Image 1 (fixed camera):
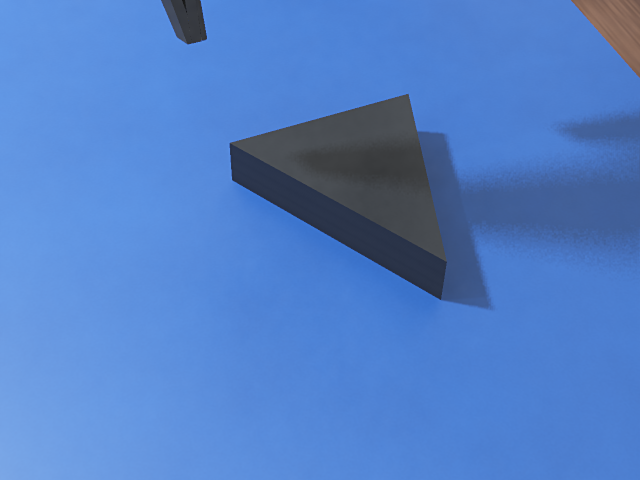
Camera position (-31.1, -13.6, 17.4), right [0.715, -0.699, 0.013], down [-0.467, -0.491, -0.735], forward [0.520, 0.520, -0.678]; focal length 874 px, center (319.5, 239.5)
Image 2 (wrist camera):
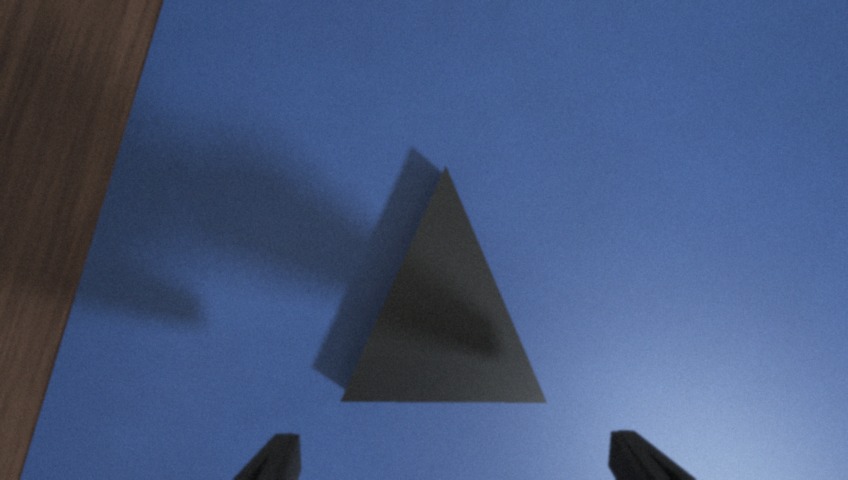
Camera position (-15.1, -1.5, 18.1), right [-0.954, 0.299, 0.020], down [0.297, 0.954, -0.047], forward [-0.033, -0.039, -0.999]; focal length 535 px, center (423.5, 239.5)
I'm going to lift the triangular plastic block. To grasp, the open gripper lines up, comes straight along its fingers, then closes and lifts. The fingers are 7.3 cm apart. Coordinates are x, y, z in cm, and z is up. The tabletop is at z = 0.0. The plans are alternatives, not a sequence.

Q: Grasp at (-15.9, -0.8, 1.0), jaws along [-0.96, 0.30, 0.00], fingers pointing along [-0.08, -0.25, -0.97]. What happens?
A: It's held firmly, and lifts cleanly.

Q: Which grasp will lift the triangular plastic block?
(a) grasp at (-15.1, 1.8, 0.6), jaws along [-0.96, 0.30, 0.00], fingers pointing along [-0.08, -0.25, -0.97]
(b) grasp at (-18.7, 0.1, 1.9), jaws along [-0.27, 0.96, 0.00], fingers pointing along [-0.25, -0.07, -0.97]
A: (a)

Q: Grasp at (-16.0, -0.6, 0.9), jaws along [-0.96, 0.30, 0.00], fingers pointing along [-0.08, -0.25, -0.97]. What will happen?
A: It's held firmly, and lifts cleanly.

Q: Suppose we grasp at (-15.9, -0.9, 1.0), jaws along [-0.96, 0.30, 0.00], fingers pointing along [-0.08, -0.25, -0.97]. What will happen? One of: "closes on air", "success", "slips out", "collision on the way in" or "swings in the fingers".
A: success
